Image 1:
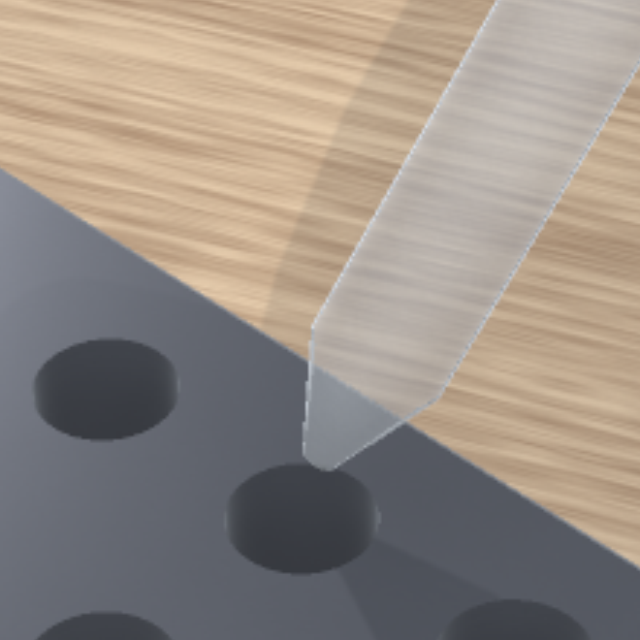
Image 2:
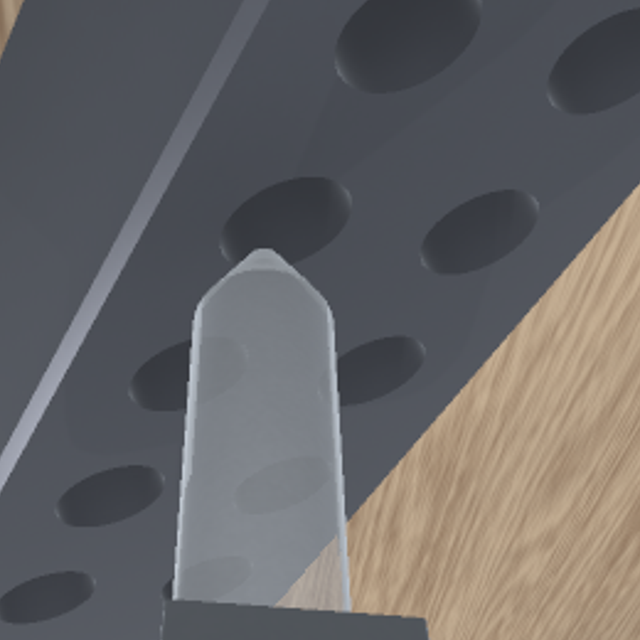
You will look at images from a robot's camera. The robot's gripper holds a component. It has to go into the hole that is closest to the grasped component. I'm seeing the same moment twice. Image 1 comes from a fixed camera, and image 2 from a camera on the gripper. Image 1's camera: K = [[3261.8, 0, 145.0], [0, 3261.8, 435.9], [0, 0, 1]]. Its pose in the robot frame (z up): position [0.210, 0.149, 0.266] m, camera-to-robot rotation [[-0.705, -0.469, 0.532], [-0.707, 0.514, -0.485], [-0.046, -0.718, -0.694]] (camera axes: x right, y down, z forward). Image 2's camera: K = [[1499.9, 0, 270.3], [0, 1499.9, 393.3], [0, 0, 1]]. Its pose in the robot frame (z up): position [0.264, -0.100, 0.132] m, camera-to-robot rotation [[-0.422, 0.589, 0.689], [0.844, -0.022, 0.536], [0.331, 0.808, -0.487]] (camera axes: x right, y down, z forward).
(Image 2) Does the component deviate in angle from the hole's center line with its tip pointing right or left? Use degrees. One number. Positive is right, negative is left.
12

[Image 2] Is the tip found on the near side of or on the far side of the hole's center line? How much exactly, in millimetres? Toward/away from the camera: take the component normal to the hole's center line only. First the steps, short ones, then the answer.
Image 2: tip at (263, 262), hole at (286, 224)
Image 1: tip at (318, 458), hole at (301, 517)
Let g be the gap along the axis, d the offset away from image 2's camera, and s the offset to the right in image 2
s ≈ -3.8 mm
In image 2 it looks 2.6 mm out along the axis: 0.82 g + 0.57 d + 0.01 s = 2.6
In image 1 it looks 1.8 mm across the axis (right is positive): -1.0 d - 0.05 s = 1.8
Solving: g = 4.3 mm, d = -1.6 mm
Answer: 1.6 mm to the near side

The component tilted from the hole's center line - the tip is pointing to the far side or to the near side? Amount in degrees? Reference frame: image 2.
27 degrees to the far side

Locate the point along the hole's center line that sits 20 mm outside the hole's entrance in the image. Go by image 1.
(298, 367)

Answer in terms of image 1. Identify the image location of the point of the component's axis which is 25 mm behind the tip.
(437, 256)

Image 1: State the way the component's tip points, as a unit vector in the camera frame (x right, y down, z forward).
[-0.42, 0.76, 0.50]

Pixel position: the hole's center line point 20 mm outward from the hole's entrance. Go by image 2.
(352, 373)

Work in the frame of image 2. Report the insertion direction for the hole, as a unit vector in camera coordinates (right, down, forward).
[-0.33, -0.81, 0.49]

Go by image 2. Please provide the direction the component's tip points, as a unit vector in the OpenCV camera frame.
[0.00, -0.60, 0.80]

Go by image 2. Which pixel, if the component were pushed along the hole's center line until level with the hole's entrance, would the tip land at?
(250, 231)

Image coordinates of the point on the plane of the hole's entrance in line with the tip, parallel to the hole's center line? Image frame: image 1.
(319, 490)
